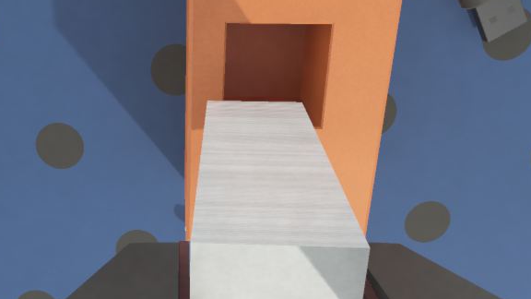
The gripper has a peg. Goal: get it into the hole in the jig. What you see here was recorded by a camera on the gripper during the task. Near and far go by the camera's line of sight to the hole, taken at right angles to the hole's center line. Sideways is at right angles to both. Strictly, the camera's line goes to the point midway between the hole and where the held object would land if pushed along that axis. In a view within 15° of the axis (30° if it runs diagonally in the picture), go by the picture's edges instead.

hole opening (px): [275, 77]
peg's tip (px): [252, 147]
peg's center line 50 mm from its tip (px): [263, 236]
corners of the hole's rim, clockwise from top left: [226, 23], [332, 24], [321, 127], [222, 126]
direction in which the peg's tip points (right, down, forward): [0.07, -0.43, 0.90]
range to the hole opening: 15.9 cm
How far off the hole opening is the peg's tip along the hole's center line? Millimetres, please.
Hard to tell when looking along the axis: roughly 1 to 18 mm. A side view would help.
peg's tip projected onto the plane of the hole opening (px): [247, 133]
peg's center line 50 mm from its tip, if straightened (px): [282, 242]
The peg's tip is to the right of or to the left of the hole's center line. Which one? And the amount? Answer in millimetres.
left, 11.7 mm
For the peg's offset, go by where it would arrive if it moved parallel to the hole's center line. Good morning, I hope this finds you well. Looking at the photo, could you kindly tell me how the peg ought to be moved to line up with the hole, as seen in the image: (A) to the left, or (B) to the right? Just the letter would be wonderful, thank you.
B
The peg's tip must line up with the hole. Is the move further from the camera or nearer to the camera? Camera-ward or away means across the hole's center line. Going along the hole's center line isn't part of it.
nearer
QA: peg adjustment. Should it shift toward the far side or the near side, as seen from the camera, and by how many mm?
Near side, 9.7 mm
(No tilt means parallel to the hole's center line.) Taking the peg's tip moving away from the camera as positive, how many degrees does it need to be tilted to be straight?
-3°
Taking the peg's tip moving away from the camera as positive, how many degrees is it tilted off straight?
3°
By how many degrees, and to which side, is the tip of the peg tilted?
3° to the right
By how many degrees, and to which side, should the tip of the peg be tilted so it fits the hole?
3° to the left
